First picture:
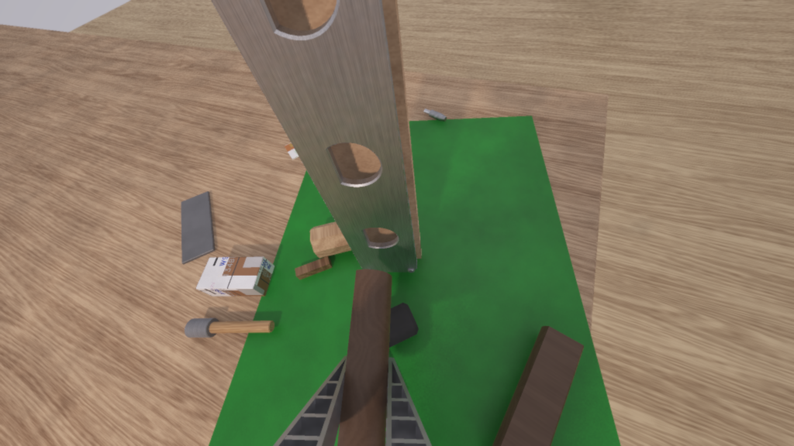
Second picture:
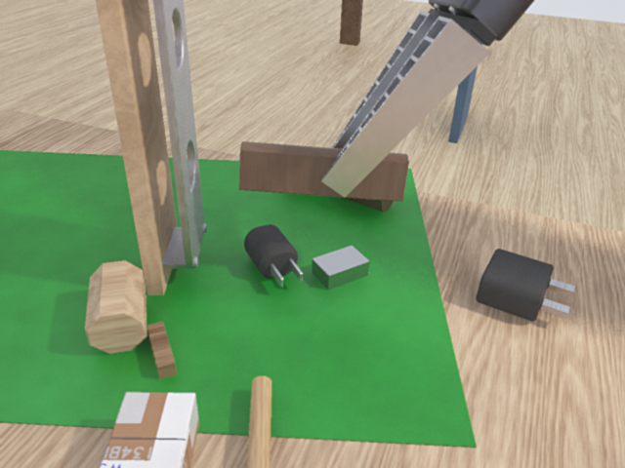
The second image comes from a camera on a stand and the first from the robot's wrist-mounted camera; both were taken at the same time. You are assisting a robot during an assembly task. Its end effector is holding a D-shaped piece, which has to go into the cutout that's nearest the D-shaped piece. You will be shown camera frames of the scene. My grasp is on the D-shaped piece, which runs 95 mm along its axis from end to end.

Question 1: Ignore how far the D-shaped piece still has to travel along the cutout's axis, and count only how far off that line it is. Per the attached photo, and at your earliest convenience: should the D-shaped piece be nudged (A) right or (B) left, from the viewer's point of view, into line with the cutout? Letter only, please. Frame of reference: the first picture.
A
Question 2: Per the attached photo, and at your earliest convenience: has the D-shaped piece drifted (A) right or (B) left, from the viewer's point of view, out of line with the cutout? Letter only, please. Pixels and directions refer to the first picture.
B
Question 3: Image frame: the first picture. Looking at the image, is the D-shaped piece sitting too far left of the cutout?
Yes
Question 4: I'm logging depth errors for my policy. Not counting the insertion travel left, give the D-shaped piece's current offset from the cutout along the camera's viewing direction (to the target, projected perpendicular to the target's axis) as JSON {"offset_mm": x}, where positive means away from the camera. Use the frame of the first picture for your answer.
{"offset_mm": -2}
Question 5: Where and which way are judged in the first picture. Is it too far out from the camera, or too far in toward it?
Too far in toward the camera, 2 mm.
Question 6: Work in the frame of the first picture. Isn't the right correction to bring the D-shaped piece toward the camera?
No
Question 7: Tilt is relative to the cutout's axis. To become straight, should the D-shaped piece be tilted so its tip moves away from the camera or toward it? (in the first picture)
It should be tilted so its tip moves away from the camera.
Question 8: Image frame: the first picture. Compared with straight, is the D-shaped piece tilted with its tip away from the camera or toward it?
It's tilted with its tip toward the camera.
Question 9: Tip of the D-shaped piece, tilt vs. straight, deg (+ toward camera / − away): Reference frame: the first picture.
3°
